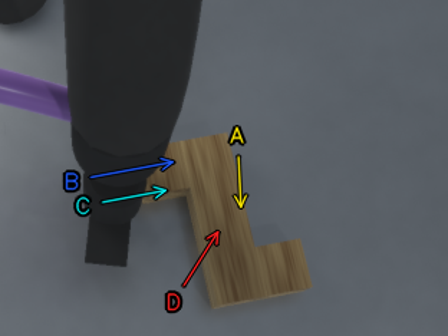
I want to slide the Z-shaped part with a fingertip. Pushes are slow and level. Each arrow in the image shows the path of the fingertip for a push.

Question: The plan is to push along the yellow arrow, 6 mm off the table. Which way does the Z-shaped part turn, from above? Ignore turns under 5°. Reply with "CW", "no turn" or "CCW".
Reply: no turn
